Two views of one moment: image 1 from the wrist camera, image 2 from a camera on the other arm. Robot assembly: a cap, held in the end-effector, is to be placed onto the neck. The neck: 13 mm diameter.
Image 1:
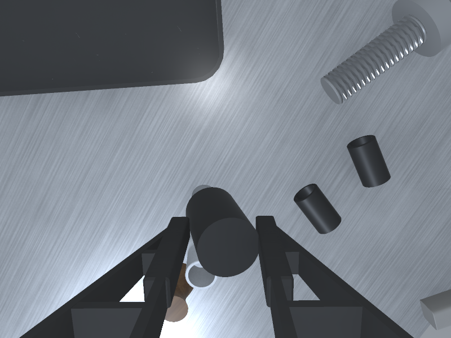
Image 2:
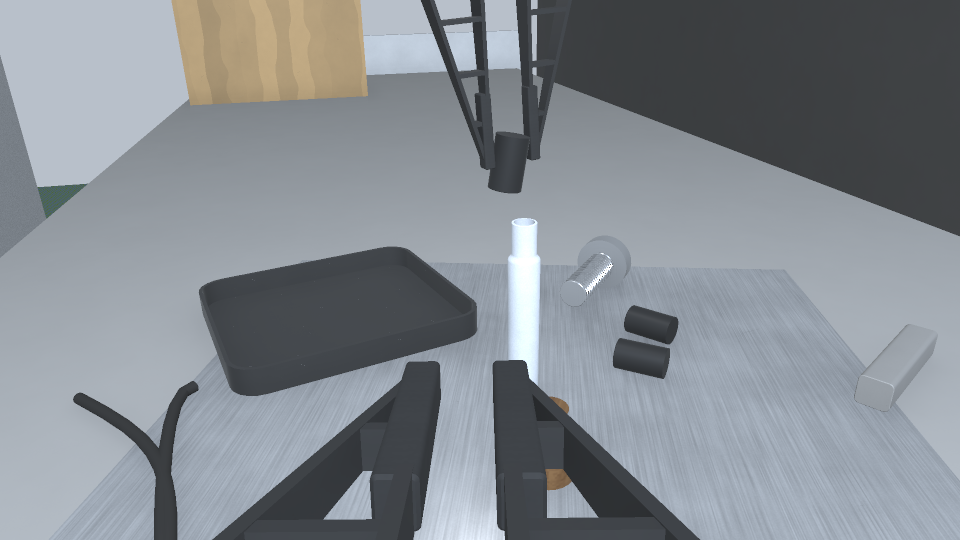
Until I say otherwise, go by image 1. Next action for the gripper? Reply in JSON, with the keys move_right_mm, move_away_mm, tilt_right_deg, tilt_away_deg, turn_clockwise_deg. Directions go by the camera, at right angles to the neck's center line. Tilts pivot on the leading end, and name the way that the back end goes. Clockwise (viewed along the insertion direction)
{"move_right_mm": -3.3, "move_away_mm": 30.2, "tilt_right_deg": -10, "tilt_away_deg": -1, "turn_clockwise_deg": 0}
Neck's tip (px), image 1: x=201, y=275
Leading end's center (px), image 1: x=211, y=211
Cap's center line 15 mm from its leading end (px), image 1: x=219, y=228
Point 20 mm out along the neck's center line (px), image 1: x=200, y=305
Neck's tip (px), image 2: x=524, y=222
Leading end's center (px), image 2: x=504, y=189
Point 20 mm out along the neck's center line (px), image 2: x=524, y=183
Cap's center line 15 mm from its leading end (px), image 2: x=508, y=161
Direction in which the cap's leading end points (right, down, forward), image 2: [-0.14, 0.93, 0.34]
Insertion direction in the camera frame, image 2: [0.02, 0.92, 0.39]
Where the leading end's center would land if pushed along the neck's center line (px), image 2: x=504, y=205
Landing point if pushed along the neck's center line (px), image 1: x=210, y=203

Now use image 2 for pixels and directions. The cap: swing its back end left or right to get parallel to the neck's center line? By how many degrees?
9 degrees left

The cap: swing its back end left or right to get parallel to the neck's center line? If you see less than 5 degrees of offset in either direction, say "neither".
Left
